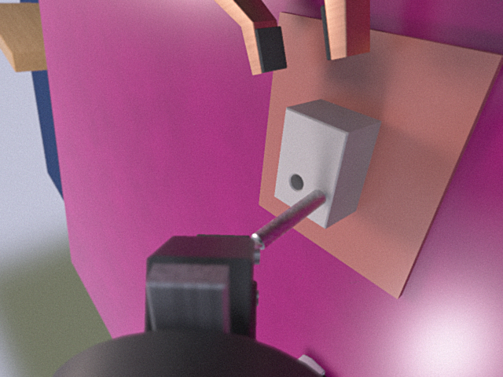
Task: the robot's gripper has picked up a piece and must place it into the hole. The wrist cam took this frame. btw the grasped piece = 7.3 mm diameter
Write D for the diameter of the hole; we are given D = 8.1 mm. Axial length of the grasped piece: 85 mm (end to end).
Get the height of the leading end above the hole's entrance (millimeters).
0.7
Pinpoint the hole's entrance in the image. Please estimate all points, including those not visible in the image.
(296, 182)
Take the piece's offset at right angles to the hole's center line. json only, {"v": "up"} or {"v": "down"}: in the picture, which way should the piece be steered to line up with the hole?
{"v": "up"}
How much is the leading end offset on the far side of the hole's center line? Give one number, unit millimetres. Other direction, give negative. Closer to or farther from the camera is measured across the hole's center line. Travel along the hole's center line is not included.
-11.0
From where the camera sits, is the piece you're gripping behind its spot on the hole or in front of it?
In front
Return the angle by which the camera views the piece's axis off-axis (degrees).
52
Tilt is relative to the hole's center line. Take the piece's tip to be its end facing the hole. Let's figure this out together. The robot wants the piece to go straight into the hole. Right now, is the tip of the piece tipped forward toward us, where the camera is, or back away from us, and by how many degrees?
Forward toward us, 8 degrees.
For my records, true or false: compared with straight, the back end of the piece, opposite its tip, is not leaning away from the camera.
False
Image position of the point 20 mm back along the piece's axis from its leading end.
(289, 219)
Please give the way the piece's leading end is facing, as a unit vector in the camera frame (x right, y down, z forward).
[0.74, -0.47, 0.49]
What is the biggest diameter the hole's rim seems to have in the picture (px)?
17
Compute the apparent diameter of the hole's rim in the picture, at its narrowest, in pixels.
12
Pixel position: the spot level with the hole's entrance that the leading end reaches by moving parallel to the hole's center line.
(321, 195)
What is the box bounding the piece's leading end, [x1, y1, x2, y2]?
[315, 190, 325, 201]
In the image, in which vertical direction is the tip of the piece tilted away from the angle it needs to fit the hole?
Up
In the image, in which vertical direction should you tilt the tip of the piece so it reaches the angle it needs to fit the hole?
Down
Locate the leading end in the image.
(320, 195)
